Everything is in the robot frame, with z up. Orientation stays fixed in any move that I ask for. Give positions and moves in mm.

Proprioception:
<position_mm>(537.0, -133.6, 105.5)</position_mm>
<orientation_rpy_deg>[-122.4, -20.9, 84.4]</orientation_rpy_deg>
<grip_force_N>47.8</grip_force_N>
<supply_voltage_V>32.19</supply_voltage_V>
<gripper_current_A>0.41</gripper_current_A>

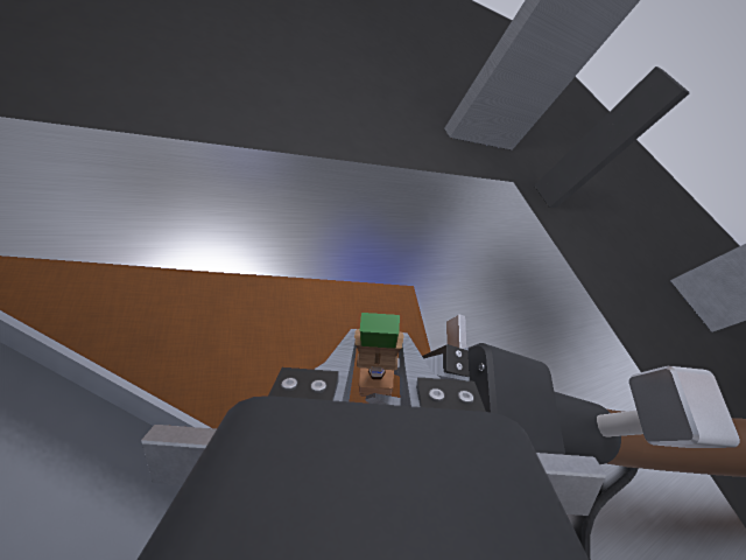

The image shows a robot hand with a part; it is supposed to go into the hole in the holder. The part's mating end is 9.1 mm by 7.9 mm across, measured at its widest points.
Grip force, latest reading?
47.8 N
